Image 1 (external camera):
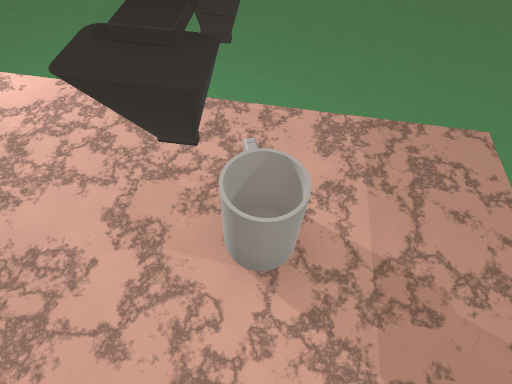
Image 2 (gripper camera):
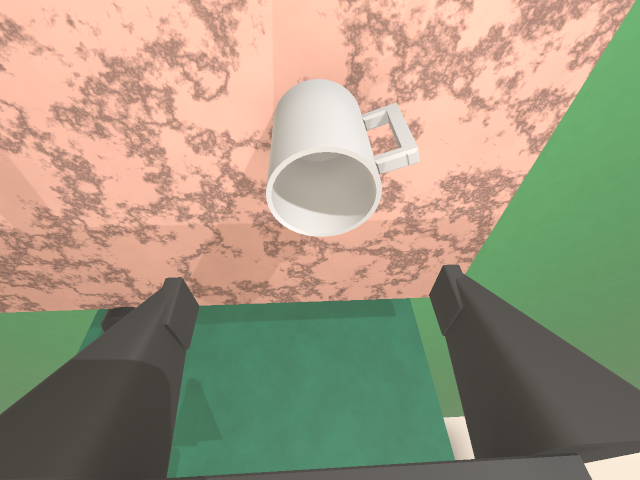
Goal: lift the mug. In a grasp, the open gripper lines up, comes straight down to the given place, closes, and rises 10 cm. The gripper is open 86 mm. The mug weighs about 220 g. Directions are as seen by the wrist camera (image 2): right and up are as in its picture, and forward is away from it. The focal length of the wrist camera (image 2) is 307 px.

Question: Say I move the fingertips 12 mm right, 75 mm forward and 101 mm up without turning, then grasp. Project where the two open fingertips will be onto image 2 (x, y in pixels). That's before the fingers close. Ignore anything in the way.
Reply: [265, 101] and [408, 97]

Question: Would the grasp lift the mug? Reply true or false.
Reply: false

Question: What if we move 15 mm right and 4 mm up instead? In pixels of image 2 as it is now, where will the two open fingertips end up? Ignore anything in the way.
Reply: [234, 280] and [475, 269]

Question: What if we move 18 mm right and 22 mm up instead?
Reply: [242, 229] and [484, 218]

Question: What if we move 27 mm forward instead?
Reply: [218, 281] and [411, 272]

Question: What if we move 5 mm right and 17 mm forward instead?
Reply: [221, 284] and [430, 274]

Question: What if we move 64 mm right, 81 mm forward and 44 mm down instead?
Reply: [350, 341] and [488, 334]

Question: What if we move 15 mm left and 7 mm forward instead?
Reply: [158, 289] and [387, 278]

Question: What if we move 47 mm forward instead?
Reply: [230, 276] and [400, 268]
